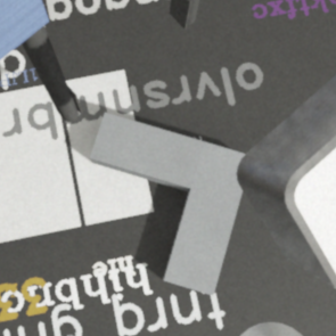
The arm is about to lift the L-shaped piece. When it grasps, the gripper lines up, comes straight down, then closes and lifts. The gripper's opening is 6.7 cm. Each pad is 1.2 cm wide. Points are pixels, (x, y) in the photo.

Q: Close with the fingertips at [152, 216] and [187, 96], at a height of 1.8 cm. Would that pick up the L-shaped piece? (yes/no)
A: no
